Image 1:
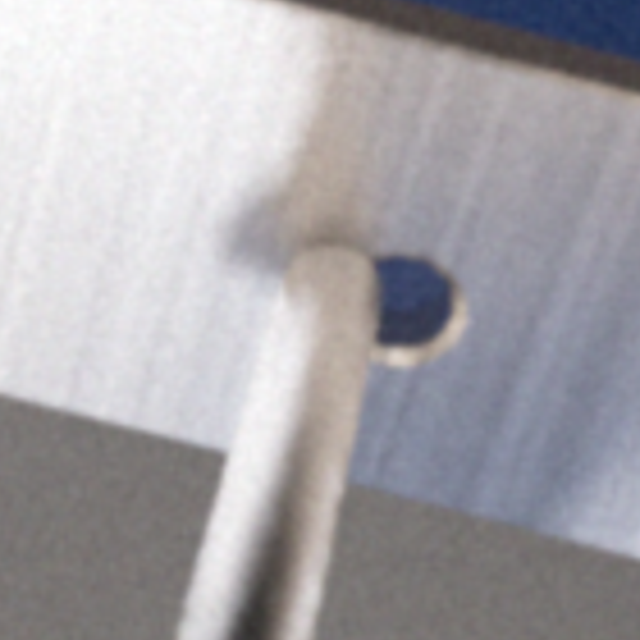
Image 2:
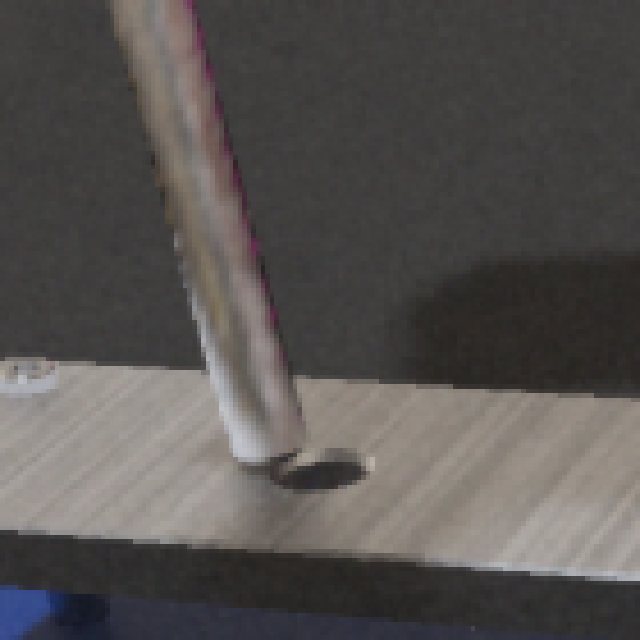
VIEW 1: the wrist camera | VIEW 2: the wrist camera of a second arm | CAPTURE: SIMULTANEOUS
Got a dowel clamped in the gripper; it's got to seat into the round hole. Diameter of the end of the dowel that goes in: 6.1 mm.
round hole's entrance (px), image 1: (400, 310)
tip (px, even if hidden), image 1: (334, 284)
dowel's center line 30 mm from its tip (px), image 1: (257, 585)
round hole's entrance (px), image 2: (322, 469)
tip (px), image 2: (273, 456)
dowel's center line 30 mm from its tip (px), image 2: (167, 62)
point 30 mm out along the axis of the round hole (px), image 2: (256, 76)
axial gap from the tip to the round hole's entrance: 0 mm
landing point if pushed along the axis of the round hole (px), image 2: (274, 461)
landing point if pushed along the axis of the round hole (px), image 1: (334, 280)
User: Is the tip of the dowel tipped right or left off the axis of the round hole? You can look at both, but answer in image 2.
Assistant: right
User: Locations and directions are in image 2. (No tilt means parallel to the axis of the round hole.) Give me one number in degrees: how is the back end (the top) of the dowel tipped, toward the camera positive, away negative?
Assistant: -5°
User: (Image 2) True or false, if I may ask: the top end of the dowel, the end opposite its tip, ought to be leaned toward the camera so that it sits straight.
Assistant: True
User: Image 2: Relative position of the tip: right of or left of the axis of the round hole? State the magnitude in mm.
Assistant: left, 4 mm
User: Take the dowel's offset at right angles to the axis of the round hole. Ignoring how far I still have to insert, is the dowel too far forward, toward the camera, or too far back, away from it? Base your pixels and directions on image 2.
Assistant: It's too far back.
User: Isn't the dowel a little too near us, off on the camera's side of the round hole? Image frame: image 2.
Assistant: No
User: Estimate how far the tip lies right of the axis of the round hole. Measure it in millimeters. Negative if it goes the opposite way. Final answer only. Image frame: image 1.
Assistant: -4
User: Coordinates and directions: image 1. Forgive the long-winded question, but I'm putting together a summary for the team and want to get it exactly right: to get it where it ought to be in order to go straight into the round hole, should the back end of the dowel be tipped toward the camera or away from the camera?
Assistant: Away
